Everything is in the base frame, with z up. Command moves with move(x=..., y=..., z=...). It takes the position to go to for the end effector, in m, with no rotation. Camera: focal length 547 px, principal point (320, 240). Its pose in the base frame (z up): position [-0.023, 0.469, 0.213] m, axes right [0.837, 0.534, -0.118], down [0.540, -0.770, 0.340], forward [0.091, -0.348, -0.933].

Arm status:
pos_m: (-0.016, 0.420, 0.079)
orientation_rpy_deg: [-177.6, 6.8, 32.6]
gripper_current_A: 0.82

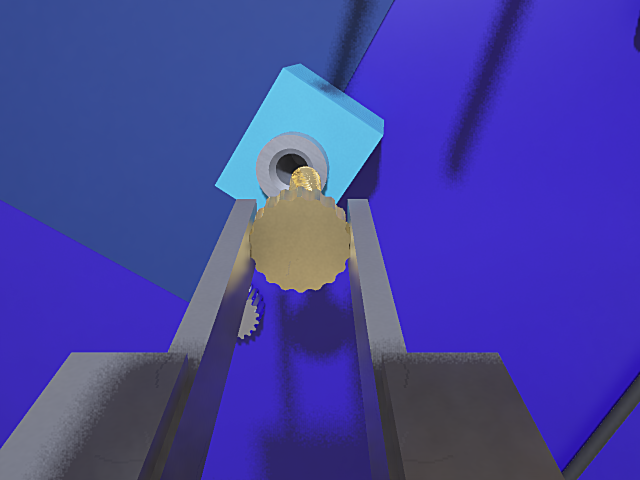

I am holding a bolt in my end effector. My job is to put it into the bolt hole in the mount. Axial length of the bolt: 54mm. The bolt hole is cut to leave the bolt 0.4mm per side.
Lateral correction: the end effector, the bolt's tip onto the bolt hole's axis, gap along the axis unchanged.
move(x=-0.022, y=0.420, z=0.079)
